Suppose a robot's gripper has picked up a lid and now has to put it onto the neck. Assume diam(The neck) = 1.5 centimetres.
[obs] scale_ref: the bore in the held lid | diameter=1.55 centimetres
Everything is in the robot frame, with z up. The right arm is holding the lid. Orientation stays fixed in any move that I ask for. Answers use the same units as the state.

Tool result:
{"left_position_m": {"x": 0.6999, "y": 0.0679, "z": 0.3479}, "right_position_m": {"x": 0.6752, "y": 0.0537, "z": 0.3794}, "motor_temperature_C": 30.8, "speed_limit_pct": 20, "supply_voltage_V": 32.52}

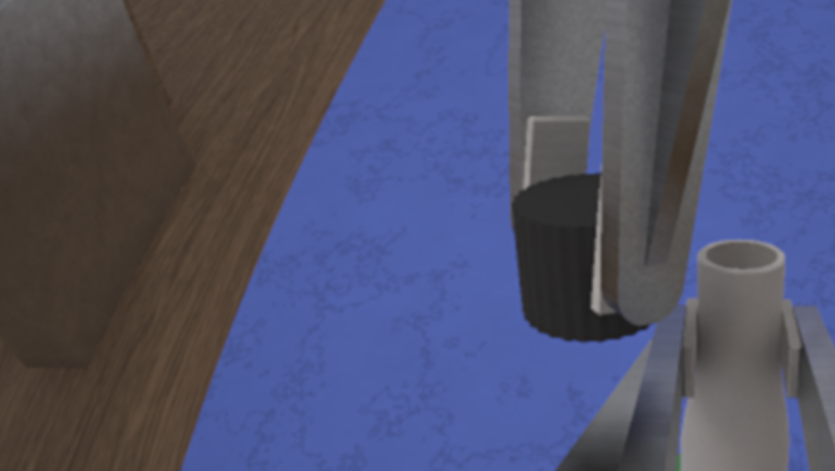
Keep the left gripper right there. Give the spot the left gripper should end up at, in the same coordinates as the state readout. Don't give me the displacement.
{"x": 0.6999, "y": 0.0679, "z": 0.3479}
